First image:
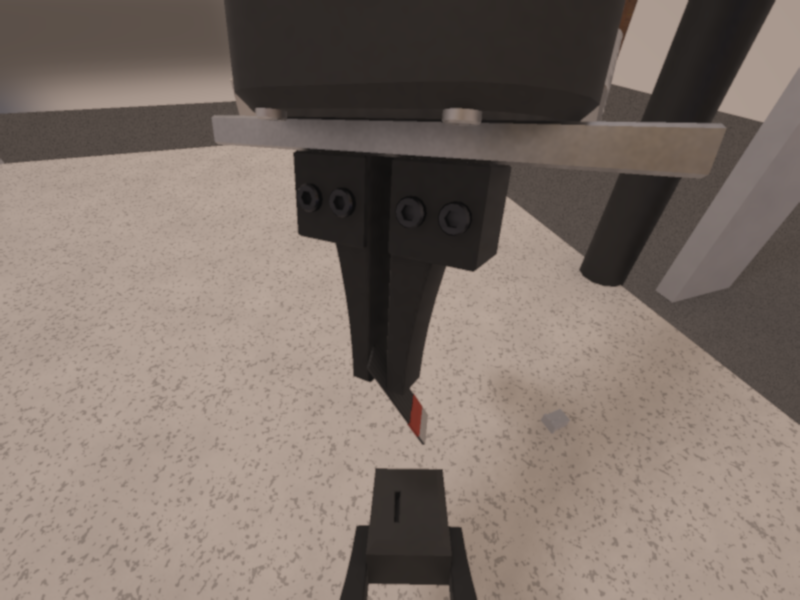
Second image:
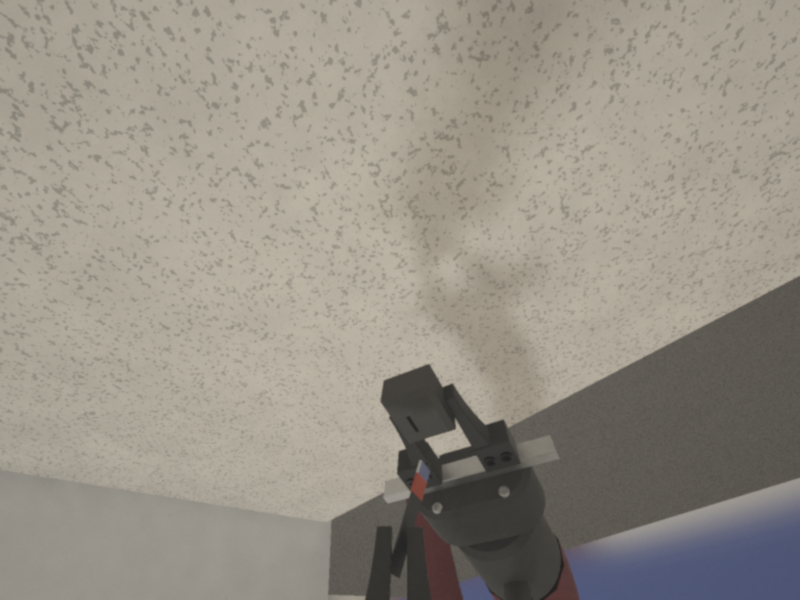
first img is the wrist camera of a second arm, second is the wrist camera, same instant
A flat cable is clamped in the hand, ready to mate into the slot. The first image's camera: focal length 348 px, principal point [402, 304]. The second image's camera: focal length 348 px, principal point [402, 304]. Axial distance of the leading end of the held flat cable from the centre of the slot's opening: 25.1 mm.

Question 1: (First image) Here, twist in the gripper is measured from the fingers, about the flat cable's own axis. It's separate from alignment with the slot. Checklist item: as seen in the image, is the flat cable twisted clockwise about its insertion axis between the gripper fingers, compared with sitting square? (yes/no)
No

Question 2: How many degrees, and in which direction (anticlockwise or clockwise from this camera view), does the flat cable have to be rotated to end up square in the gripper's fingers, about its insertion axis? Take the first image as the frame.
22°, clockwise

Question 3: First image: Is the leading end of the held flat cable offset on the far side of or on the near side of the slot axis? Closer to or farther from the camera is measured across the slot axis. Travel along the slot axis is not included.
Far side

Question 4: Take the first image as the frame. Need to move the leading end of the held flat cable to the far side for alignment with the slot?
No

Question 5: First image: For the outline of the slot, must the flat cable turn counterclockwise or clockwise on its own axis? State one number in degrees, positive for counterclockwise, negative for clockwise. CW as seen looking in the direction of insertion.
10

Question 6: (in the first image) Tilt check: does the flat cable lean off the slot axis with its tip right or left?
Right

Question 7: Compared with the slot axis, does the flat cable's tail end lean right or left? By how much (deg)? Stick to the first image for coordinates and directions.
24 degrees left

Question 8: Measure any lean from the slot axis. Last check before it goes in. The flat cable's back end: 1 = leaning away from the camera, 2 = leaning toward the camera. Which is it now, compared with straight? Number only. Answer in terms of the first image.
2

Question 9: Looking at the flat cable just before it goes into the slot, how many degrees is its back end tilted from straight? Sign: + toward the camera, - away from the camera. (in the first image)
+12°
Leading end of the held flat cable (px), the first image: [425, 429]
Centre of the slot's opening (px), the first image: [397, 505]
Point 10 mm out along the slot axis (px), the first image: [396, 481]
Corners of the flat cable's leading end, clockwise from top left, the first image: [424, 414], [428, 414], [425, 444], [422, 445]
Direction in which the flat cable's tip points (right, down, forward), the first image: [0.41, 0.74, 0.54]
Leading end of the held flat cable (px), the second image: [424, 465]
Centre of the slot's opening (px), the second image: [412, 424]
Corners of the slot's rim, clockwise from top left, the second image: [406, 417], [409, 416], [419, 431], [416, 432]
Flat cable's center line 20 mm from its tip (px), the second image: [406, 530]
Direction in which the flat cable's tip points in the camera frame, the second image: [0.33, -0.72, 0.61]
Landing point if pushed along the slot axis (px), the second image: [425, 411]
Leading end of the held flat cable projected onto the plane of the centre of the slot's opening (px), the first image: [423, 491]

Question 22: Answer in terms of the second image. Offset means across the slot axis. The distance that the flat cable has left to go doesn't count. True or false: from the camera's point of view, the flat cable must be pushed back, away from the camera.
True

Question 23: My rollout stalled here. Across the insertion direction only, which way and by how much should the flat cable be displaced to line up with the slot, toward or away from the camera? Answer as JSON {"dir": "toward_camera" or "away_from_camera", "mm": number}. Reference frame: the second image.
{"dir": "away_from_camera", "mm": 7.6}

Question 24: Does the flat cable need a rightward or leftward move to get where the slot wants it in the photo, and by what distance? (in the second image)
Leftward, 5.0 mm

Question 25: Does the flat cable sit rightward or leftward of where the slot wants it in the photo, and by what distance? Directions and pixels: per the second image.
Rightward, 5.0 mm
